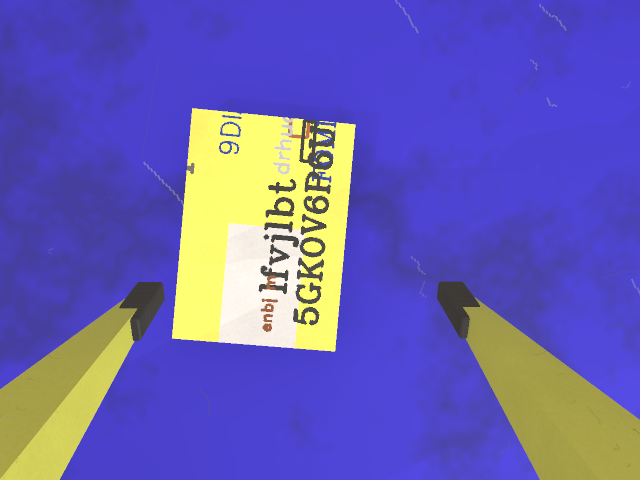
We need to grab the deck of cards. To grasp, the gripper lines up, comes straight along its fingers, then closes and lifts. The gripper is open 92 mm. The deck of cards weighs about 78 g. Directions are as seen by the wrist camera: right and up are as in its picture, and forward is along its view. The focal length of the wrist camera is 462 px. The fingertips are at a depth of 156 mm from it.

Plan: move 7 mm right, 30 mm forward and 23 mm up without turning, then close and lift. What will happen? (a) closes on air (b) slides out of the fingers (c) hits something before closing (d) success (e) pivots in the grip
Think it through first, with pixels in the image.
Open fingertips: (206, 225) and (435, 226)
Their height above the table: 10 mm
Way in: a finger hits the deck of cards at (182, 241).
Answer: c

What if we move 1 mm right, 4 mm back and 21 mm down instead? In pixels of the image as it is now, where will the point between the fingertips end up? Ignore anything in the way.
(305, 357)

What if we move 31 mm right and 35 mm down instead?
(393, 393)

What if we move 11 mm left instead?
(270, 290)

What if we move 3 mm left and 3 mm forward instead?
(292, 289)

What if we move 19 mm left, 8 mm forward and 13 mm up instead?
(248, 251)
